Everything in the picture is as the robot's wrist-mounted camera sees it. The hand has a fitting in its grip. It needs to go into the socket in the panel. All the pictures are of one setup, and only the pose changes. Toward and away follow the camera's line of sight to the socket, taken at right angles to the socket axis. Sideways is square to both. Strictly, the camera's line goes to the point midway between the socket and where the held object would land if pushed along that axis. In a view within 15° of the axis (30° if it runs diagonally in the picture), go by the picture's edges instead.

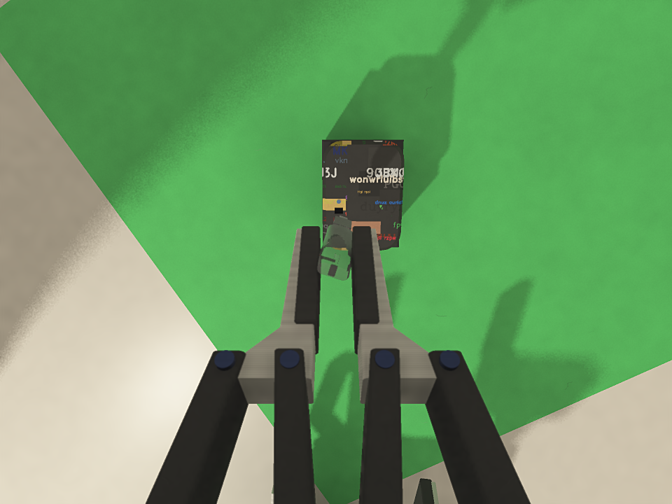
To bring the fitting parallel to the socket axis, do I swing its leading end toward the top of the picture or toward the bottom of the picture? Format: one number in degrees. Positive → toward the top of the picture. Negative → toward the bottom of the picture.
-1
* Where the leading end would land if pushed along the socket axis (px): (342, 212)

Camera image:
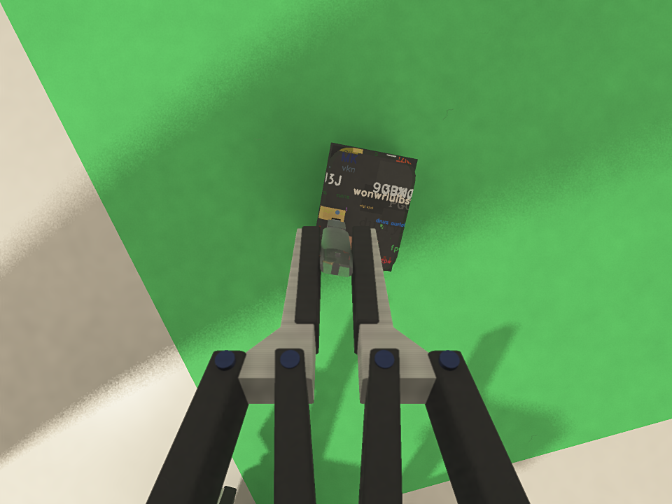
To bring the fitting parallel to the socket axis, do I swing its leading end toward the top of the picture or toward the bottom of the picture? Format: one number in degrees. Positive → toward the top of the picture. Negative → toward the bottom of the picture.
0
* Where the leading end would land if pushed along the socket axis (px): (335, 222)

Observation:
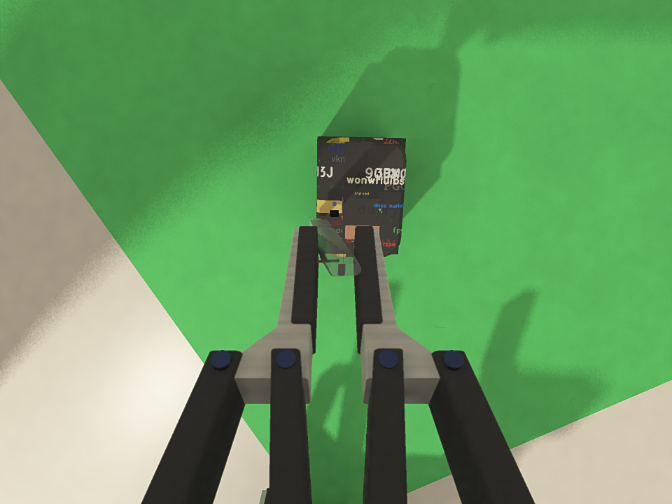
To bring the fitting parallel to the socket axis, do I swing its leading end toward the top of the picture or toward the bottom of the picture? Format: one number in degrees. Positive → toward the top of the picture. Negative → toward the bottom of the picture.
-1
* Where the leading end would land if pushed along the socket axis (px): (316, 219)

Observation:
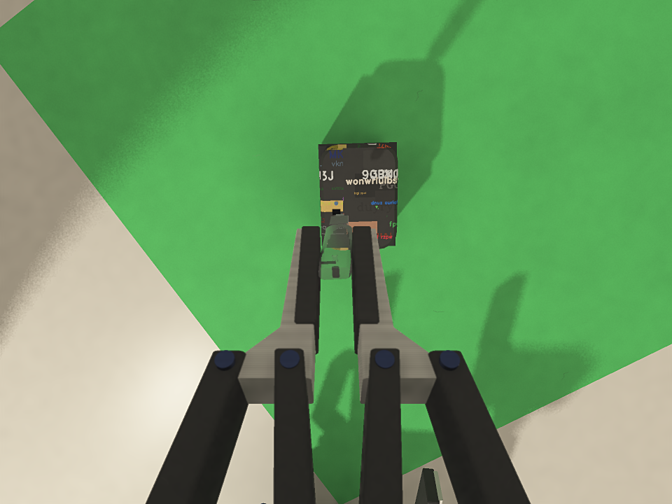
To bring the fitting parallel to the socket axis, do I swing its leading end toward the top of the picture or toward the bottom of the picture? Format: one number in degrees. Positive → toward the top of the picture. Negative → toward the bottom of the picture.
-3
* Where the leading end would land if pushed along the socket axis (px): (339, 207)

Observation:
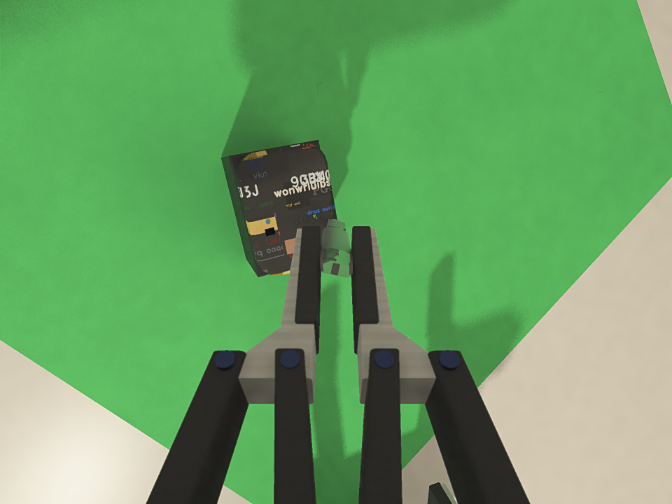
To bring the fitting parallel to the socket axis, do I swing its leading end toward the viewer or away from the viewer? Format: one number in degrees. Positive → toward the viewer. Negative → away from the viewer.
16
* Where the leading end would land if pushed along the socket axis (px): (334, 222)

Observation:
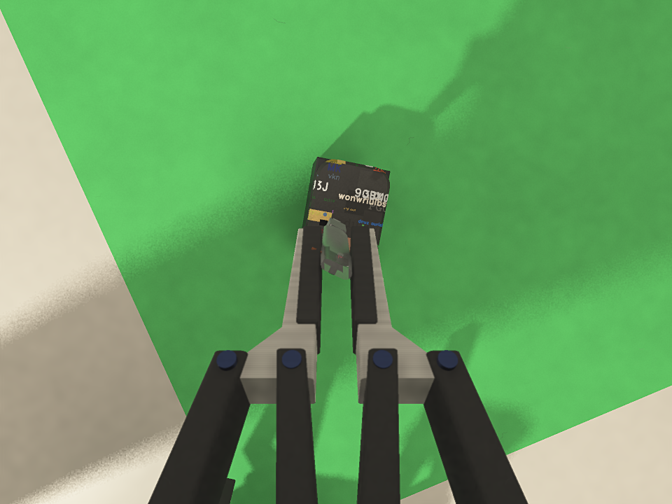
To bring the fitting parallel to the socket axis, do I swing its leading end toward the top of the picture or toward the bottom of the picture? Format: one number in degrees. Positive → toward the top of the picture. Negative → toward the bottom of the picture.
-8
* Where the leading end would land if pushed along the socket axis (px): (329, 220)
